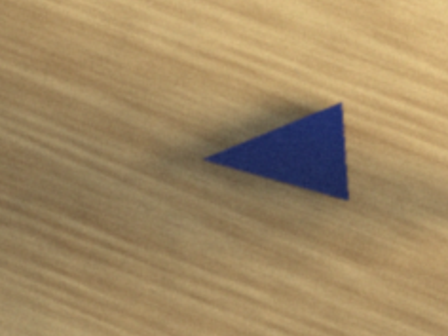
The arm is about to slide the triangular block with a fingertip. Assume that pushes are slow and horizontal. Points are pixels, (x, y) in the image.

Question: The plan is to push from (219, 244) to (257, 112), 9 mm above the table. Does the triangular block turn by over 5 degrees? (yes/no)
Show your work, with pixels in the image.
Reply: In the image, it goes mostly up.
The center of mass is at (297, 154).
The push's line passes left of the center of mass.
Pushing up, left of the center of mass, turns it clockwise.
Answer: yes
